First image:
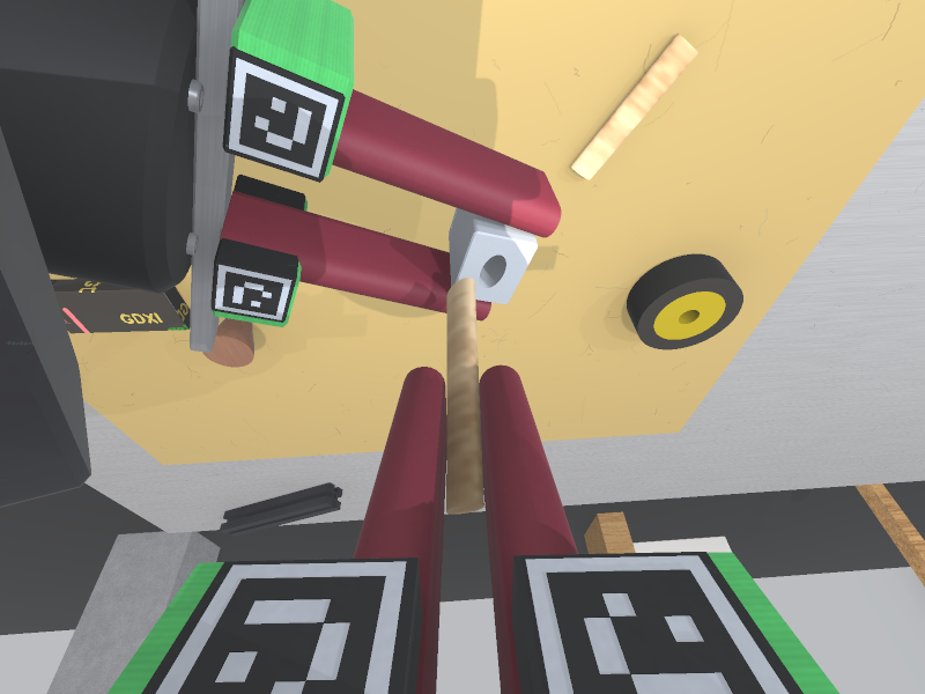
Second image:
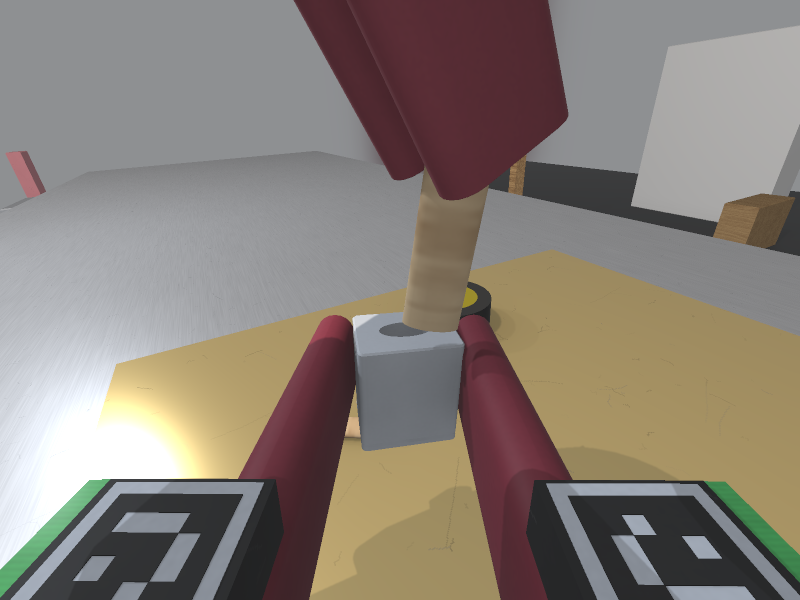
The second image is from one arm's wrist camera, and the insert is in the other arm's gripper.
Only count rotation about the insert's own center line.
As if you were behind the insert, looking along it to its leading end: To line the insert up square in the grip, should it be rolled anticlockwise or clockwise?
anticlockwise
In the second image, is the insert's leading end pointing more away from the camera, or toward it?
away
